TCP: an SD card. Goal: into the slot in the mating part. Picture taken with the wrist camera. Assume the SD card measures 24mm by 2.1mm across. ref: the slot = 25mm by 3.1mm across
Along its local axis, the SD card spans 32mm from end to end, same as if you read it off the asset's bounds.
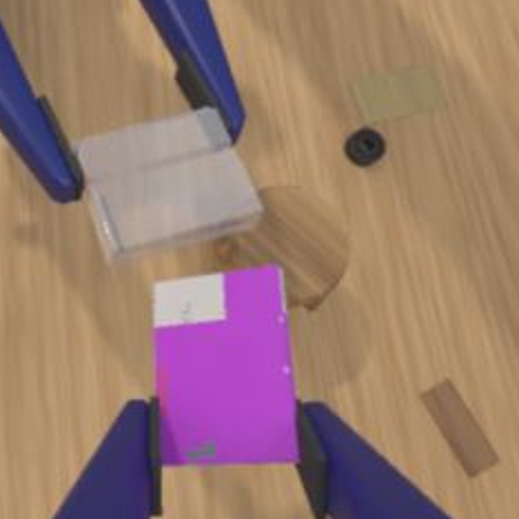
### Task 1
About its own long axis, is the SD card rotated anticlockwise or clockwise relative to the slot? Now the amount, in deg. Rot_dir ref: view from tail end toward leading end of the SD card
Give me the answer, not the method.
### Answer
Anticlockwise, 32 degrees
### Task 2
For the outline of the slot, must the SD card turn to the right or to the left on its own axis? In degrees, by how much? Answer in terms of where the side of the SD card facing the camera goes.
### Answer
Right, 32 degrees
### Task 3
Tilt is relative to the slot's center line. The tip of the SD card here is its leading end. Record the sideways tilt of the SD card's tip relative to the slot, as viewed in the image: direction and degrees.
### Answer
Right, 19°
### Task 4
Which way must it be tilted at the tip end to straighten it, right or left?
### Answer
left
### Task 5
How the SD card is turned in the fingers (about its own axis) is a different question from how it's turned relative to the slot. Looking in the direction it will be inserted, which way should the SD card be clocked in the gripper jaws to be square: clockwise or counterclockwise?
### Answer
Clockwise
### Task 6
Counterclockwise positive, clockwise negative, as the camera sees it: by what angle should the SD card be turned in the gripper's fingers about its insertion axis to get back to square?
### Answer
-24°
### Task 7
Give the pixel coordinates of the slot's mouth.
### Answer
[186, 238]
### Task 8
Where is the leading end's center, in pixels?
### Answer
[215, 275]
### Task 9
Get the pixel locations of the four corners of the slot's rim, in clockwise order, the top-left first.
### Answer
[124, 252], [249, 218], [245, 225], [123, 259]
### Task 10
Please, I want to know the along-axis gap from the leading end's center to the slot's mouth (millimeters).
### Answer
8.3 mm
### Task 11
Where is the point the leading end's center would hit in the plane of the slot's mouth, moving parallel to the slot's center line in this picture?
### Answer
[198, 235]
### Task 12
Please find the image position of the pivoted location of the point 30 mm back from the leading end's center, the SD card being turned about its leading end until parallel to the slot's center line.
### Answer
[285, 441]
